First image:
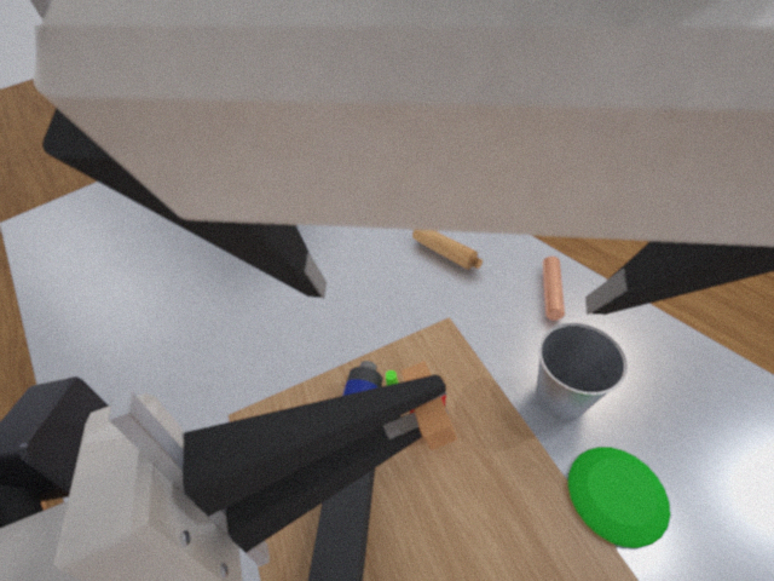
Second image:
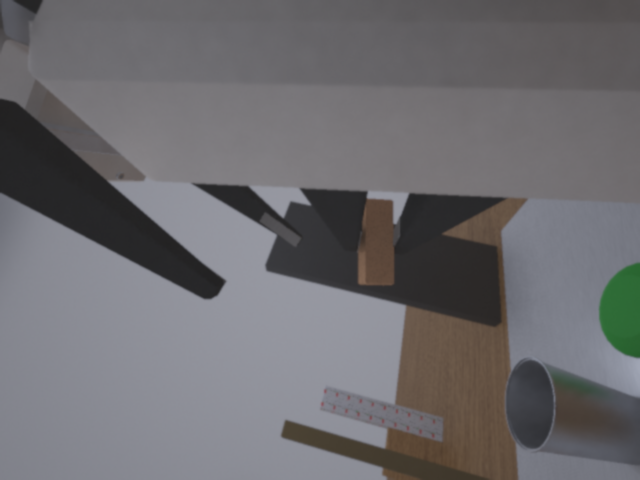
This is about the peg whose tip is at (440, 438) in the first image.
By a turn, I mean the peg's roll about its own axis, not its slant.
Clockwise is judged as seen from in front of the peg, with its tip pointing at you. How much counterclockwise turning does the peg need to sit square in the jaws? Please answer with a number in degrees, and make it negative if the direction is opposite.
-12
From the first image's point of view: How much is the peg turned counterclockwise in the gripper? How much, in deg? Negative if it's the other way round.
12
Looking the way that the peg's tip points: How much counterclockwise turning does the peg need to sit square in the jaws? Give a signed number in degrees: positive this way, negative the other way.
12
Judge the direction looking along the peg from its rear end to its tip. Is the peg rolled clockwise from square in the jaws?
Yes
